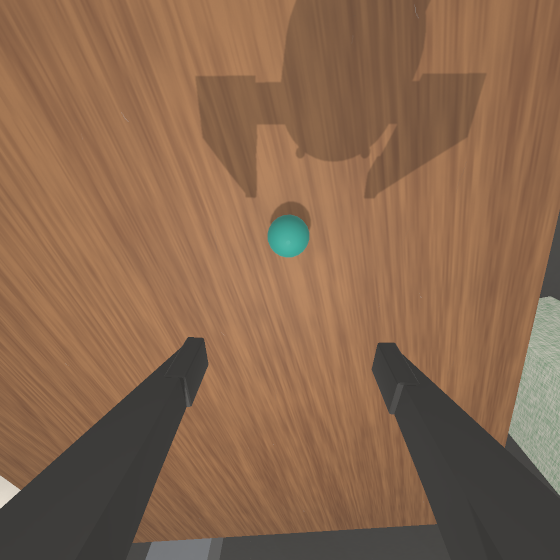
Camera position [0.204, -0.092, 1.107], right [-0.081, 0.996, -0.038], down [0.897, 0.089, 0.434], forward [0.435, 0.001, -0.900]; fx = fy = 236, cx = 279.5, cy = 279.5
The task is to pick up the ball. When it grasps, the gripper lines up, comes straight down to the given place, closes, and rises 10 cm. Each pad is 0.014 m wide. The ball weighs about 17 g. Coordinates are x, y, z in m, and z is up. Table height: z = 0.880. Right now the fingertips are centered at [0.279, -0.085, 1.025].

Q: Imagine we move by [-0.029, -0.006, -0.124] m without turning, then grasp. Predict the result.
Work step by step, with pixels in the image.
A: Open fingertips: [243, 224] and [330, 225]
Their height above the table: 0.022 m
Way in: clear.
The fingers overlap it by 0.015 m from their tips.
Width at the pads: 0.035 m
Once gripped, the pads press on it about 15° from head-on.
Weight: about 17 g
Center of mass: [288, 236], 0.011 m horizontally from the middle of where it's gripped
The pads can hold that.
Answer: It's held firmly, and lifts cleanly.
